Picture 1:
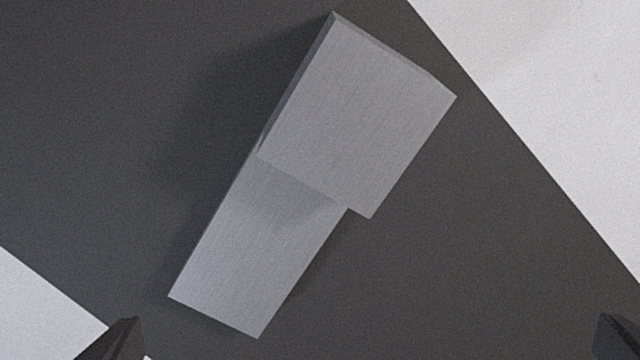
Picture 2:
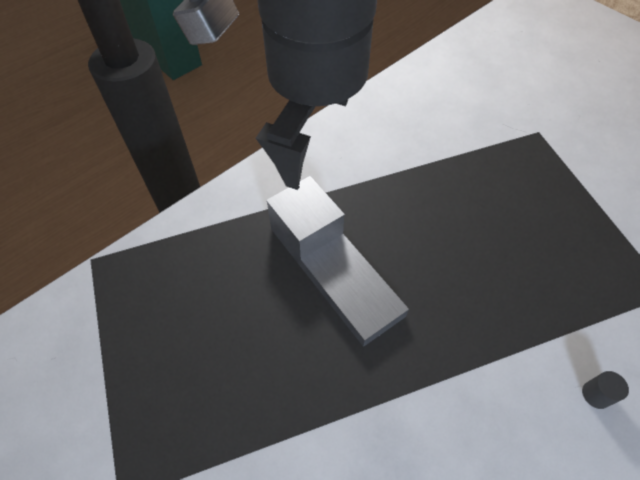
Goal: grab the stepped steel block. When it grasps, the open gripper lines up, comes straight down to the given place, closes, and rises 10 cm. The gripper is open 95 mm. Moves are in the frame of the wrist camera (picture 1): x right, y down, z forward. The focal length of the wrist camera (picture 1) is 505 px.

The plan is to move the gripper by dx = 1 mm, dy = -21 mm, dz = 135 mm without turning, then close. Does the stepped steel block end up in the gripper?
No

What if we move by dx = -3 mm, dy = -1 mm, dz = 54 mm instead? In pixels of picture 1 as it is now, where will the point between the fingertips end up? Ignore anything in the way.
[344, 279]

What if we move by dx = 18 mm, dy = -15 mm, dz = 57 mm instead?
[408, 233]

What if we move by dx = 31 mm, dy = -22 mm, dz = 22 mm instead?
[482, 219]
